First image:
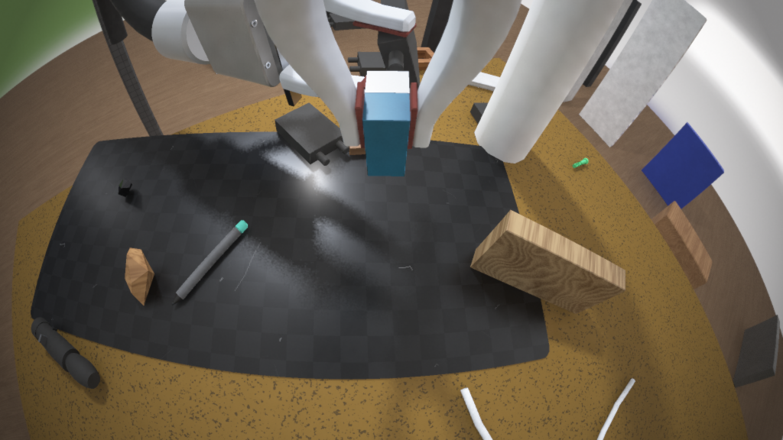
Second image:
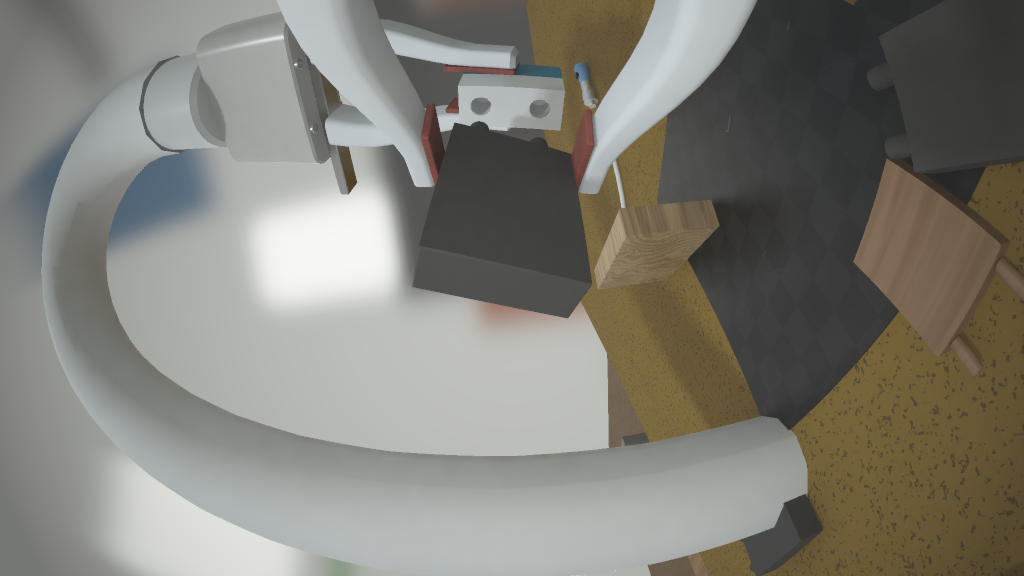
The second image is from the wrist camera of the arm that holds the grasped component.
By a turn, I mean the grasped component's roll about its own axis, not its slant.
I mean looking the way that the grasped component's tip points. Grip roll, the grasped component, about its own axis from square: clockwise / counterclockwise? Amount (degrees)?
clockwise, 15°
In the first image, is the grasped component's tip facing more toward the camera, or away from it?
toward
